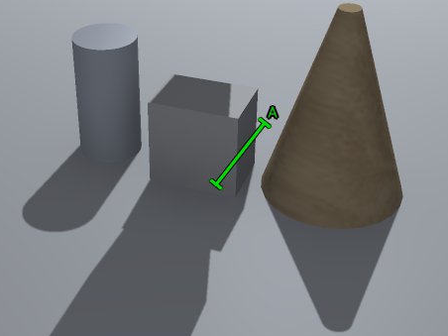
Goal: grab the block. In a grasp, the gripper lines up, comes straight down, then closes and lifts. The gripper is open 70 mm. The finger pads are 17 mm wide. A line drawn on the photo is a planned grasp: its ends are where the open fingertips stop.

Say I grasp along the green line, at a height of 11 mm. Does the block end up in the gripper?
Yes.
